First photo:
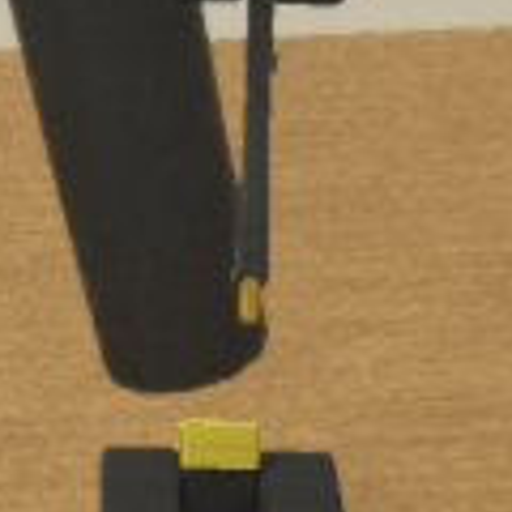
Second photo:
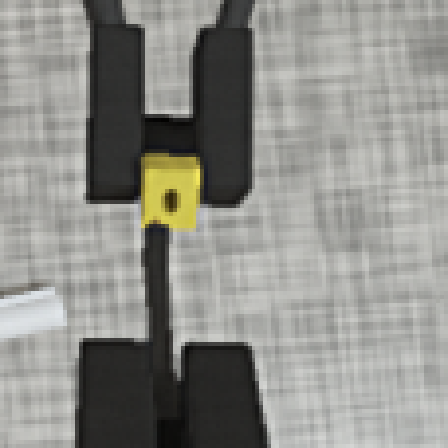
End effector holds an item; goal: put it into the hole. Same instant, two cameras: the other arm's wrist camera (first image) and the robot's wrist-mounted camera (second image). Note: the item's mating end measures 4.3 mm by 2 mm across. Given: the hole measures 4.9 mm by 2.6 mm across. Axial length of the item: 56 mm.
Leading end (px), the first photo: (248, 319)
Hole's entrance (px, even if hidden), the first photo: (217, 426)
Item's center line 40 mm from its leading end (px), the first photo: (260, 18)
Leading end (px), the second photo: (155, 229)
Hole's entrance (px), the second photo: (171, 201)
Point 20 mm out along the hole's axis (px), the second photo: (177, 260)
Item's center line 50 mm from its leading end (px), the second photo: (163, 414)
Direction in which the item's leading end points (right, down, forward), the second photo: [0.06, -0.50, 0.87]
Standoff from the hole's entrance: 13.5 mm
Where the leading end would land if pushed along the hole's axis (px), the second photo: (151, 190)
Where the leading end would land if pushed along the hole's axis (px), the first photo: (246, 425)
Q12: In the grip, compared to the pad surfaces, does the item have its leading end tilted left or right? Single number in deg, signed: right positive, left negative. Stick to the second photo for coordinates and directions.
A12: 1
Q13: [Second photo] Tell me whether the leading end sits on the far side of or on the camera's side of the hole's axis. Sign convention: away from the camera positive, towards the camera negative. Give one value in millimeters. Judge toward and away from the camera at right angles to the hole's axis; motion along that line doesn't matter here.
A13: -2.5
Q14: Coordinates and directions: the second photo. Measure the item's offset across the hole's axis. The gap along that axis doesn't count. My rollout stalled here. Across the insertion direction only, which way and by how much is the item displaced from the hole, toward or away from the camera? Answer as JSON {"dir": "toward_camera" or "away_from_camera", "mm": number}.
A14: {"dir": "toward_camera", "mm": 2.5}
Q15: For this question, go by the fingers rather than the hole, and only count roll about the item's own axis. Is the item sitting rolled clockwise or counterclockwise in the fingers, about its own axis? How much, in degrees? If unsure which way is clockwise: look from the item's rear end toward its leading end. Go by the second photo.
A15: Unclear from this view: probably between 25° clockwise and 17° counterclockwise. A closer look or another angle would help.
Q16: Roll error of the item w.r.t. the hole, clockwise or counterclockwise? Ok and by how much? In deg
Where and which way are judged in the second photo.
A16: Unclear from this view: probably between 30° clockwise and 12° counterclockwise. I'd look again from closer, or from another side.
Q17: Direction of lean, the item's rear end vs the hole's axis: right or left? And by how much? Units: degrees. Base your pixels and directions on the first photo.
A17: Right, 1°
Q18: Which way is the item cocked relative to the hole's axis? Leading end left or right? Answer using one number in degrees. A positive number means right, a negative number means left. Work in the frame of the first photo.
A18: -1
